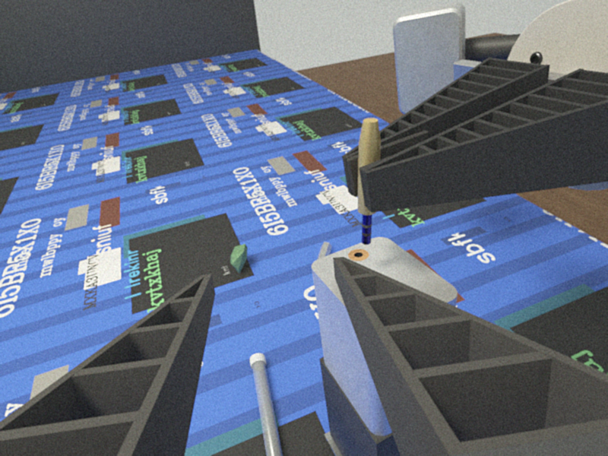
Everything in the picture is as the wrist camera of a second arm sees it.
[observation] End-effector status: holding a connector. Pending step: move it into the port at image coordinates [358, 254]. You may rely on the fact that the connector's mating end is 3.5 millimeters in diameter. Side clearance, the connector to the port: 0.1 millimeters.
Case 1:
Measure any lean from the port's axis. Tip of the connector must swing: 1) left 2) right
2

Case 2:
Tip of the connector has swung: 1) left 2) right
1

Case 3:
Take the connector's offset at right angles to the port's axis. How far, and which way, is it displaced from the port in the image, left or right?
3.2 mm right

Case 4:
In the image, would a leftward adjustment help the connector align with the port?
Yes

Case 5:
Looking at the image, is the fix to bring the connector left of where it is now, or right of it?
The fix is to bring it left.

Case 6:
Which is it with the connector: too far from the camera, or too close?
Too close to the camera, 10.4 mm.

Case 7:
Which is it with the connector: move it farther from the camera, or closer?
Move it farther from the camera, 10.4 mm.

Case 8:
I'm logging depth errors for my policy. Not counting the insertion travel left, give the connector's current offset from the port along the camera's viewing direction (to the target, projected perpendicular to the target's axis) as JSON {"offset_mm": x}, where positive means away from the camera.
{"offset_mm": -10.4}
